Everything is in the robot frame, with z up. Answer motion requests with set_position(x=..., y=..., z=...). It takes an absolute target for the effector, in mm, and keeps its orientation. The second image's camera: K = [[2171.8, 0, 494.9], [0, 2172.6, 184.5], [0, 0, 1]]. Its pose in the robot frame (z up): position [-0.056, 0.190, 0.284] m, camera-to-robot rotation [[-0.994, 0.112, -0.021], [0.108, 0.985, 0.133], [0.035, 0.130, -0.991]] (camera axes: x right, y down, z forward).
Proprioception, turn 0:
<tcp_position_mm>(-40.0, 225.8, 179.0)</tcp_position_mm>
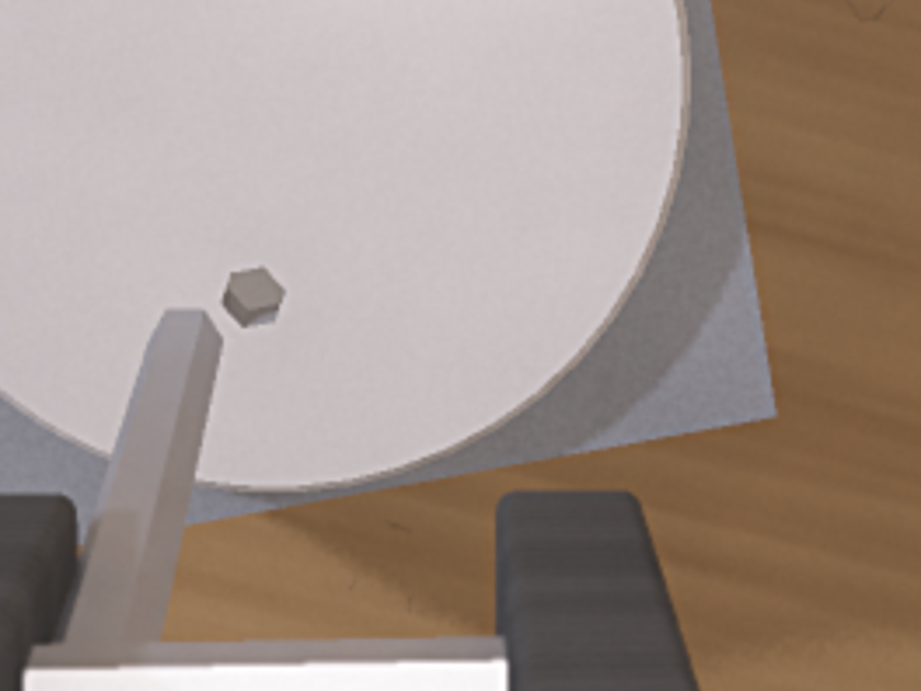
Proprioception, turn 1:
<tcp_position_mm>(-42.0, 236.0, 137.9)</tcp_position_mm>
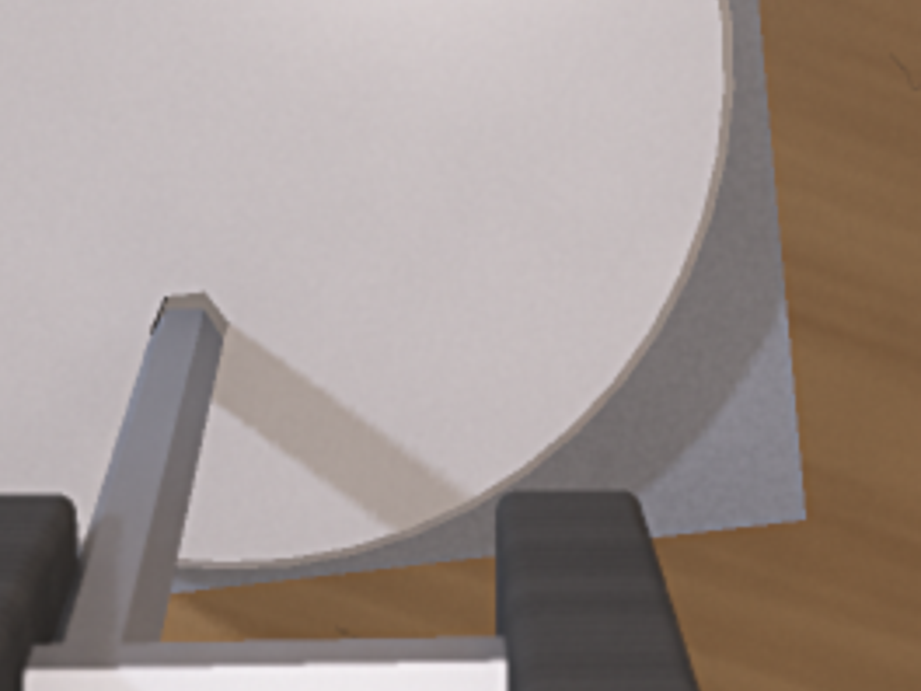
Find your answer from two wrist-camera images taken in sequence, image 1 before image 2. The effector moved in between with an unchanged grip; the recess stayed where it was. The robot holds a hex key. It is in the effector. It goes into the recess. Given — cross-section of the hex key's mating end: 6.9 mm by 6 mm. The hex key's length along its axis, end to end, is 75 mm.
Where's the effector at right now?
(-42.0, 236.0, 137.9)
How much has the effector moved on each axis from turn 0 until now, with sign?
(-2.0, 10.2, -41.1)
